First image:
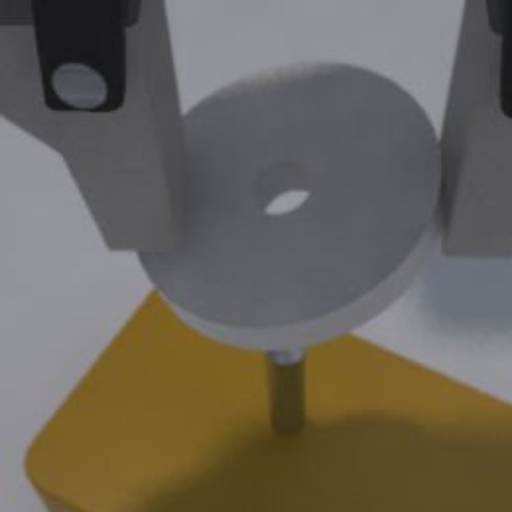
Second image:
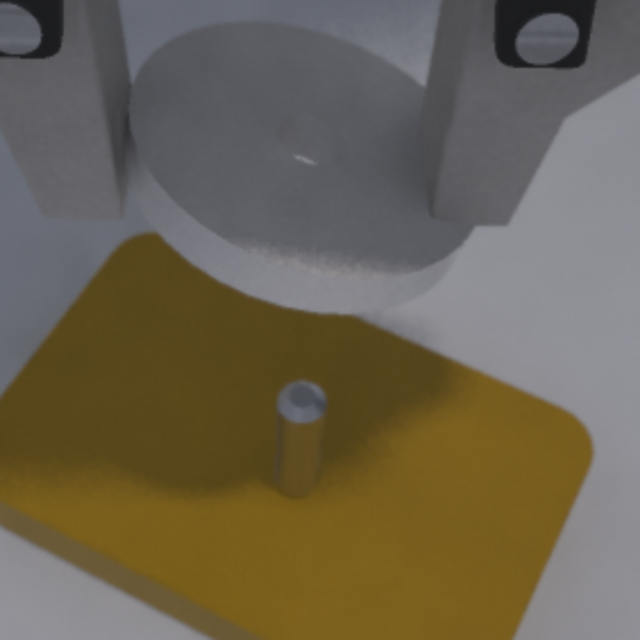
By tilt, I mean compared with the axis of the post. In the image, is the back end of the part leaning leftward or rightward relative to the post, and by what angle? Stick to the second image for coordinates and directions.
Rightward, 14°

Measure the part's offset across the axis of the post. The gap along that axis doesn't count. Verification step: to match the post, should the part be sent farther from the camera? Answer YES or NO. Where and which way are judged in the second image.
NO

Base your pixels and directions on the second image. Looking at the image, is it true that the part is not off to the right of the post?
Yes

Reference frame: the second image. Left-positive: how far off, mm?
1.8 mm

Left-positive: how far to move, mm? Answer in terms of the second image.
-1.8 mm

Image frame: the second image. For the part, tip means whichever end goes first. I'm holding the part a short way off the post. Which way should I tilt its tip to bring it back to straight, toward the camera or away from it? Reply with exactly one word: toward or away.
away

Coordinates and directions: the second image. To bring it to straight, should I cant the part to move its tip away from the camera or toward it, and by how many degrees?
Tip away from the camera, 7°

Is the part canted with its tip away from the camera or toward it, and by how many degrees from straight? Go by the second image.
Tip toward the camera, 7°
